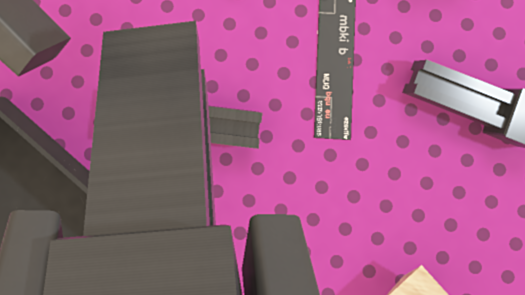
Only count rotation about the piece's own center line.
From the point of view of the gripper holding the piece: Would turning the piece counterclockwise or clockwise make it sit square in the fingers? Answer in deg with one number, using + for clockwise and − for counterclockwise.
10
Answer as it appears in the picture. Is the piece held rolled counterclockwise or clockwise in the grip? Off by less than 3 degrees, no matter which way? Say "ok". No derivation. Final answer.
Counterclockwise
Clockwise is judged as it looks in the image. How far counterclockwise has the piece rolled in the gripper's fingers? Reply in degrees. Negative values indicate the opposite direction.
10
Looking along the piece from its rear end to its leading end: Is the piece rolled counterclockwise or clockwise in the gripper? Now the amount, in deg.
10 degrees counterclockwise
